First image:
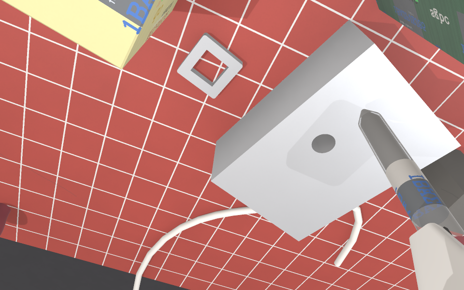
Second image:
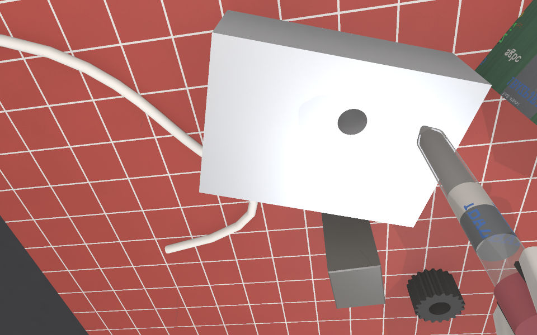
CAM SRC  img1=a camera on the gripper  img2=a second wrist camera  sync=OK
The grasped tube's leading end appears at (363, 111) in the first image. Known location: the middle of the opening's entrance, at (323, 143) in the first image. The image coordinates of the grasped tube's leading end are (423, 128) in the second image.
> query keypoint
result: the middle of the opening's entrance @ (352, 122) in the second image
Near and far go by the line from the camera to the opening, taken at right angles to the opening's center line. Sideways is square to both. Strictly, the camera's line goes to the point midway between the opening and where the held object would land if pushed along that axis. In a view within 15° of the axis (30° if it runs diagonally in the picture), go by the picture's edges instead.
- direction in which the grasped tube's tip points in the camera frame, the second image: [0.05, -0.57, 0.82]

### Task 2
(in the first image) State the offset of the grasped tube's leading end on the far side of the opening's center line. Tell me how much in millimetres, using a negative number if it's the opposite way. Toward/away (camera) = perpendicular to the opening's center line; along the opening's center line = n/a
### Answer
-13
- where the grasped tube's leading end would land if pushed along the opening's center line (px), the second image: (418, 120)
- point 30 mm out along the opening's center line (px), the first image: (337, 183)

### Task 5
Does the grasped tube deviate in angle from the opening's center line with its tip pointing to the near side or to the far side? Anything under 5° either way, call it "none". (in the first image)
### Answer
none

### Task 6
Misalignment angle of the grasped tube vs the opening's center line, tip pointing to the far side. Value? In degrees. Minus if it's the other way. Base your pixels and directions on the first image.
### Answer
-0.6
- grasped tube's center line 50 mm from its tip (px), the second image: (478, 217)

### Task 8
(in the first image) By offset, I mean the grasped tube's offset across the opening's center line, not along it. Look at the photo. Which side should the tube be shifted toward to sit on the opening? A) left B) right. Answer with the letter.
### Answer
A

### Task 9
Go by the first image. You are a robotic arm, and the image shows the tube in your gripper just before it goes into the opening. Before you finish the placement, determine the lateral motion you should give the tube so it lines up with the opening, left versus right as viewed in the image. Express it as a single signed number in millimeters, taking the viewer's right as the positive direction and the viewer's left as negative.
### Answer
-23 mm
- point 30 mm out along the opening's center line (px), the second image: (364, 162)
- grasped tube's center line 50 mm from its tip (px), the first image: (412, 189)
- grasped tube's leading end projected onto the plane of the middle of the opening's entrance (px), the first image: (359, 104)
